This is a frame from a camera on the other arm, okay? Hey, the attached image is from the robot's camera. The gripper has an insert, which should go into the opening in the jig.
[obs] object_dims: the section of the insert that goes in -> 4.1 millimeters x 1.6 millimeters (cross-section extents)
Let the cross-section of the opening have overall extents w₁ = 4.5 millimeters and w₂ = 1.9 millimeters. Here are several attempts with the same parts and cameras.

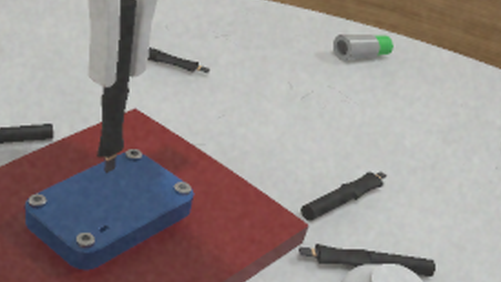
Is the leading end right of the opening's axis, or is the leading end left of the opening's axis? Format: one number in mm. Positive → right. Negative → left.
0.0
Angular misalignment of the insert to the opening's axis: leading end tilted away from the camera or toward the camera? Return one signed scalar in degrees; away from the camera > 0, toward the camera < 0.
0.0
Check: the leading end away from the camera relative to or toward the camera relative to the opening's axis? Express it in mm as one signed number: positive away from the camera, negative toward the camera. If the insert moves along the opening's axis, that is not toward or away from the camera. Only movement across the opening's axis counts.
0.0
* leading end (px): (108, 170)
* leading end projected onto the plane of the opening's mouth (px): (104, 228)
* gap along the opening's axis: 27.0 mm

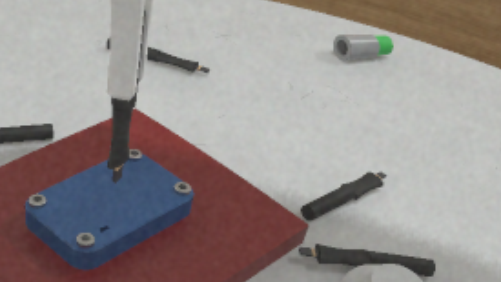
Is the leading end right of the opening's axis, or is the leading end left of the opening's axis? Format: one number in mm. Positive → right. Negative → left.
2.8
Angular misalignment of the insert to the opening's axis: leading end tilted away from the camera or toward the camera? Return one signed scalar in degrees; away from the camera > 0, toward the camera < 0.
0.0
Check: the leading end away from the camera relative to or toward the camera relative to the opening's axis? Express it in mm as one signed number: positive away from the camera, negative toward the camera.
-2.4
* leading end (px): (116, 179)
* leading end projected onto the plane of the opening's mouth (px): (111, 233)
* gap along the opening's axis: 24.9 mm

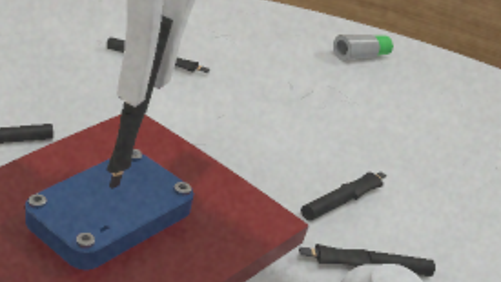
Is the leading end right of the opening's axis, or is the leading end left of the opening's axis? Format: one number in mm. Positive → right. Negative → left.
2.0
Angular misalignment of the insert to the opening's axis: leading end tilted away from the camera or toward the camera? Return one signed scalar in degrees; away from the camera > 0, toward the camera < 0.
-4.0
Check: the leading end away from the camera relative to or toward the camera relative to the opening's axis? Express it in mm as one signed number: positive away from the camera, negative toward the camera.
-3.5
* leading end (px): (113, 186)
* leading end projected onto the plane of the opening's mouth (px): (109, 235)
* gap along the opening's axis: 22.8 mm

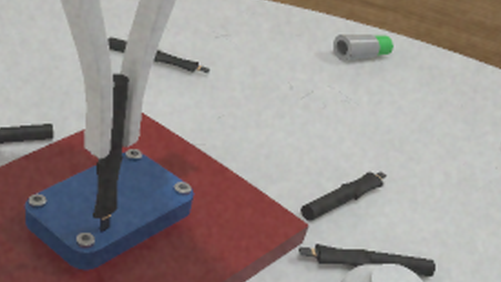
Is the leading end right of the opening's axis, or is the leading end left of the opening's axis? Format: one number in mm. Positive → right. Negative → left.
0.0
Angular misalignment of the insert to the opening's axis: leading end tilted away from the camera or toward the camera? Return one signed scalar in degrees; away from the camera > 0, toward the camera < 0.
0.2
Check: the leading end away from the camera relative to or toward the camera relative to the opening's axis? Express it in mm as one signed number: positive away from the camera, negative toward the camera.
0.1
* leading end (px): (104, 228)
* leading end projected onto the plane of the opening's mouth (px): (104, 228)
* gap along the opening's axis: 0.2 mm

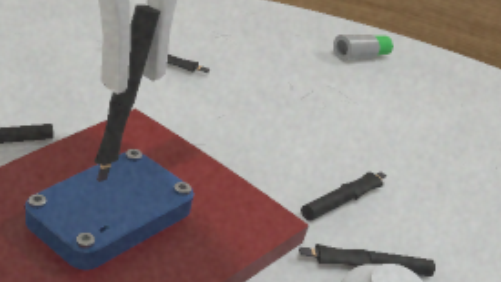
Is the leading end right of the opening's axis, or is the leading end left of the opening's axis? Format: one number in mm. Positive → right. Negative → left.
-2.3
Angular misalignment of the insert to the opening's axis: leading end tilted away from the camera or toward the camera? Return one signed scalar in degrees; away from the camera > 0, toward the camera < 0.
-8.5
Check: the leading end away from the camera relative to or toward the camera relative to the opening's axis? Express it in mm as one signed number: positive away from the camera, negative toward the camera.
-0.8
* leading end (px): (101, 179)
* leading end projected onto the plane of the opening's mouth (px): (97, 229)
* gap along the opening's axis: 23.1 mm

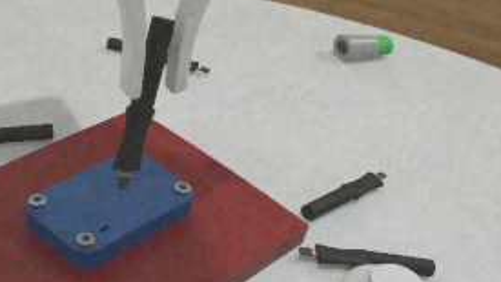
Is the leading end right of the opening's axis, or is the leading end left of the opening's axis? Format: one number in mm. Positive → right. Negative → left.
4.7
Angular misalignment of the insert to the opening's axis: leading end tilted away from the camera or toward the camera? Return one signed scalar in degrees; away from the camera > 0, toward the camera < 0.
-16.8
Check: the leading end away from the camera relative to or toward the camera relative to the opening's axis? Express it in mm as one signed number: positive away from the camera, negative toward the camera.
3.5
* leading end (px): (121, 189)
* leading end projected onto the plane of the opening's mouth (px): (117, 223)
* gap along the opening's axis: 16.3 mm

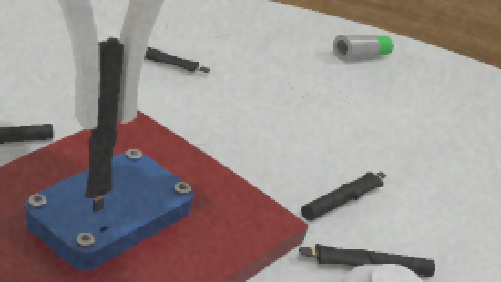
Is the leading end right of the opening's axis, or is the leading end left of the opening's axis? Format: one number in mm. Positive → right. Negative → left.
-2.9
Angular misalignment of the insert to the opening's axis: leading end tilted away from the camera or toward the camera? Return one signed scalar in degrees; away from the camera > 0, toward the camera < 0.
-0.2
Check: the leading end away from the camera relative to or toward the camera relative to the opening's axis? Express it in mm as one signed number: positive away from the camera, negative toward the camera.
-7.7
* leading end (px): (97, 209)
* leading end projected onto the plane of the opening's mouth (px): (94, 242)
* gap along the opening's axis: 15.3 mm

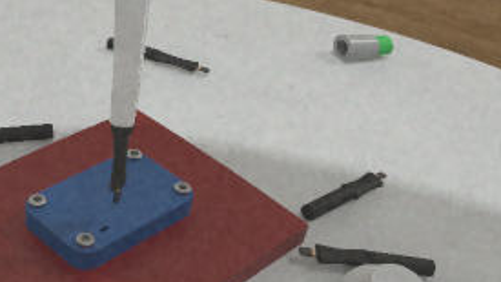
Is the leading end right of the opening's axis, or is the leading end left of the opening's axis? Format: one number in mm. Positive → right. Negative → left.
3.7
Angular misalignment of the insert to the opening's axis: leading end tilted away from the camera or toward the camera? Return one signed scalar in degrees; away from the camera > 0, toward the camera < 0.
-1.8
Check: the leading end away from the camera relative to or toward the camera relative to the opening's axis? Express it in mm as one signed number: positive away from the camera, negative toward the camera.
6.3
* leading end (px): (116, 200)
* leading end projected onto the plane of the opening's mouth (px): (115, 218)
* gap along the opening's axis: 8.5 mm
